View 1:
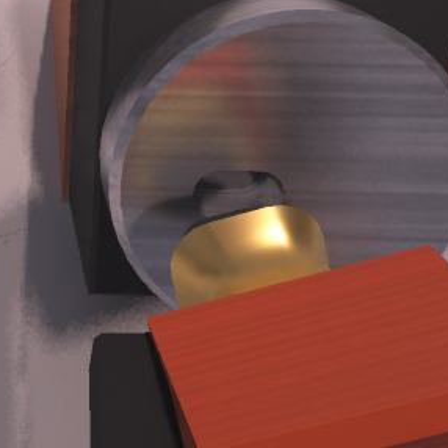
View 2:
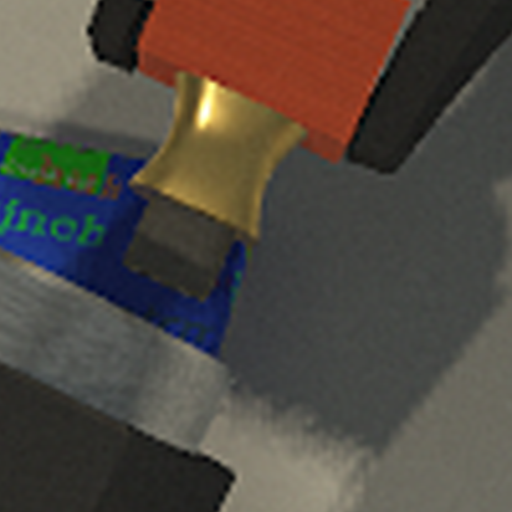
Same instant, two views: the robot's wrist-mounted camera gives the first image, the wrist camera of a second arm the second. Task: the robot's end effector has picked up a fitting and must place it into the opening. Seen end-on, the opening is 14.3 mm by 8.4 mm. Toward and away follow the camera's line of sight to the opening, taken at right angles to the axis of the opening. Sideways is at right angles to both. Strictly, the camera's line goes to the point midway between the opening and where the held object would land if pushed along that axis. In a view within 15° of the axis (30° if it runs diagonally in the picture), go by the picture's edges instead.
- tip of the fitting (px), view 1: (225, 236)
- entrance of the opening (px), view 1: (238, 195)
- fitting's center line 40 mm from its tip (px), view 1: (339, 410)
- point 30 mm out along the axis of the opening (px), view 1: (302, 296)
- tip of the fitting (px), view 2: (164, 283)
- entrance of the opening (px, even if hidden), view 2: (117, 310)
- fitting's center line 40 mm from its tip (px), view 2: (269, 41)
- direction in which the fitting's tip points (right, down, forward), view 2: [-0.40, 0.91, 0.03]
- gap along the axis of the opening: 7 mm
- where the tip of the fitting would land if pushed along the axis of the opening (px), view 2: (143, 324)
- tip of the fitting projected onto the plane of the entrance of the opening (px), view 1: (214, 215)

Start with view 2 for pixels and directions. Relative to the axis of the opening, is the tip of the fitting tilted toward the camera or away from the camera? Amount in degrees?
toward, 2°

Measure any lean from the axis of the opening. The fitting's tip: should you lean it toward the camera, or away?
away

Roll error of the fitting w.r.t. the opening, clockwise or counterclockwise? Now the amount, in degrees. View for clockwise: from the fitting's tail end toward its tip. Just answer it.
counterclockwise, 17°

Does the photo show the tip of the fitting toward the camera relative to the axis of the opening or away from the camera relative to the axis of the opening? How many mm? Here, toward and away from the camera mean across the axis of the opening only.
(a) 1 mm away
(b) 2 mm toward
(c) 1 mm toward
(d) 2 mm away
d

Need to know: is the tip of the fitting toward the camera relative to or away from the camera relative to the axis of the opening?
away

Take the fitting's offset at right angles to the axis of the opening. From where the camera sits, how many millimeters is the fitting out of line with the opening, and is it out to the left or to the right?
4 mm, to the right

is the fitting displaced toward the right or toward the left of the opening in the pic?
toward the right

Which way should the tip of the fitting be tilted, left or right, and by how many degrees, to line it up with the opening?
Left, 3 degrees

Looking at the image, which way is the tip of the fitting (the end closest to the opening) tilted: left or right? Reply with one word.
right

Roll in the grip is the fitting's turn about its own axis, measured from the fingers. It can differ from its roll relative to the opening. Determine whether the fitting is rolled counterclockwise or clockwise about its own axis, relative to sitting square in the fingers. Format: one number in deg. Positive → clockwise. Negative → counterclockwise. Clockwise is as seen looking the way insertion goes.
-17

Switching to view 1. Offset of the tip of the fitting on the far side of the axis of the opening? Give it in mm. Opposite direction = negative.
1

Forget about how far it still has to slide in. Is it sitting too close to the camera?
No

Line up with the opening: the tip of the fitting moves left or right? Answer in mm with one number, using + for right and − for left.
5

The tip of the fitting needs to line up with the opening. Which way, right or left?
right
